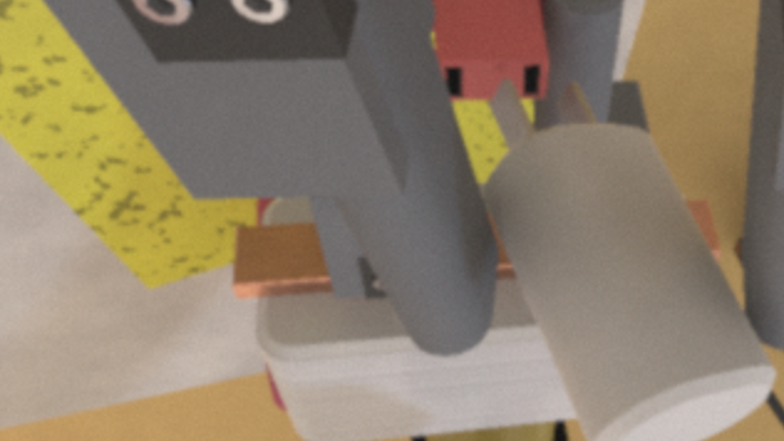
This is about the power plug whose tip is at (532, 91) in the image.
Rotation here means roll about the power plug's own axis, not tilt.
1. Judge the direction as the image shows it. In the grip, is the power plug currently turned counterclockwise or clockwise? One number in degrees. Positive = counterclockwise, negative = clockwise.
-33
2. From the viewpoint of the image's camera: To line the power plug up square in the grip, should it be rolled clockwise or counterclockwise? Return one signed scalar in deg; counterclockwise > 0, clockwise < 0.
33
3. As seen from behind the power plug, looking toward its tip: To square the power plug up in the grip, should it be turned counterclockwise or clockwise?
Counterclockwise
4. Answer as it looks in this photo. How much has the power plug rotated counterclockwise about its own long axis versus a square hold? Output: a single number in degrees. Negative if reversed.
-33
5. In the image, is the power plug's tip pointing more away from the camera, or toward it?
Away
